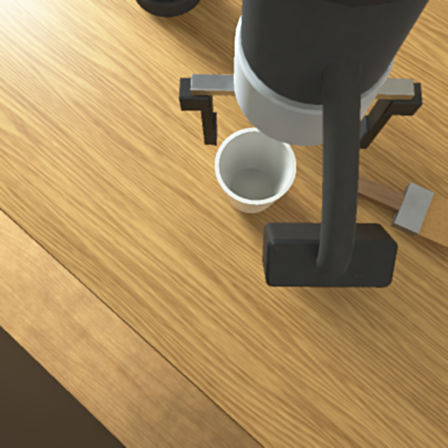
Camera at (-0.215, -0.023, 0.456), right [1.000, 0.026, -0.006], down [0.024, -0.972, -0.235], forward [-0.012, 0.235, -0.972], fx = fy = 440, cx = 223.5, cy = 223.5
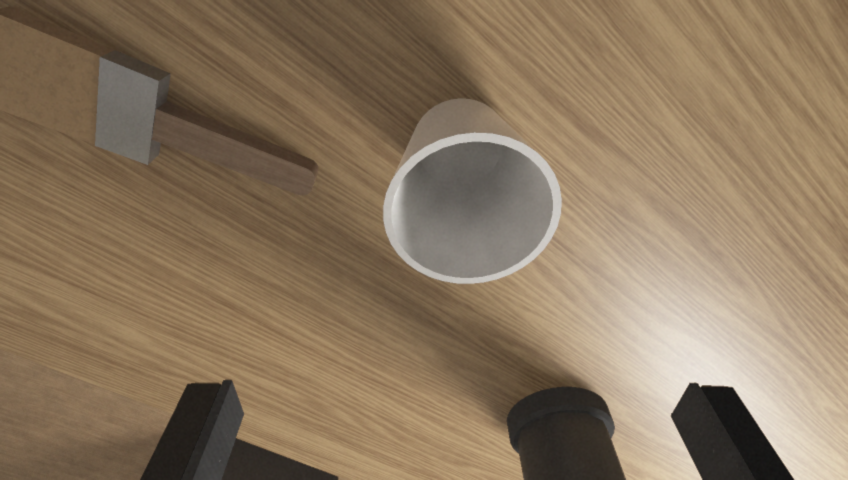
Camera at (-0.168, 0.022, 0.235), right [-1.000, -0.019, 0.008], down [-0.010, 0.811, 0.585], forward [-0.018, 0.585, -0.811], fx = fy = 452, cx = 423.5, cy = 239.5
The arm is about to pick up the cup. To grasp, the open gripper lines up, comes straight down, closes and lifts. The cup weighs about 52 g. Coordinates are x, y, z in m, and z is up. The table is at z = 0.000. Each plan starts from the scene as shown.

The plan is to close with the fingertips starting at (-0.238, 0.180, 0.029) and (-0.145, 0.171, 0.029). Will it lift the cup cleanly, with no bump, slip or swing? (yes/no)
no

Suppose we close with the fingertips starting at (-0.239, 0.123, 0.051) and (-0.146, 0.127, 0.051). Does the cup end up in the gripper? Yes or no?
Yes

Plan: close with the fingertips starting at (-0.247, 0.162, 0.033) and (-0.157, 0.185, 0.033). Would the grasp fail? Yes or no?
Yes

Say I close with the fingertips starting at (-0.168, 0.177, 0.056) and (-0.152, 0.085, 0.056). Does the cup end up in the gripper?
No.

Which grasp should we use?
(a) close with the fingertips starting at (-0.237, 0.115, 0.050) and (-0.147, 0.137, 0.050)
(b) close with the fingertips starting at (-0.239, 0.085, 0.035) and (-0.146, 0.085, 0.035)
(a)

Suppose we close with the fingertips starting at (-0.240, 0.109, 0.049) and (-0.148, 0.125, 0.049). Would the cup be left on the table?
No

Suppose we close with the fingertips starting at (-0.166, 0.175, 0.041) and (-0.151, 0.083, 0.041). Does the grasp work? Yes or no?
No

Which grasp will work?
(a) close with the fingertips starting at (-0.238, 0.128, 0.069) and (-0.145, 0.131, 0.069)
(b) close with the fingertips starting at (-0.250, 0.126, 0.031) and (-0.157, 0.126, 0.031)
(a)

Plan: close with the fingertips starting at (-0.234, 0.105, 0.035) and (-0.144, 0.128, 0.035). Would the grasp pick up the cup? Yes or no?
Yes

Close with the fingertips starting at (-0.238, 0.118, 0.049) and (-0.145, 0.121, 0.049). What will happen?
It's held firmly, and lifts cleanly.
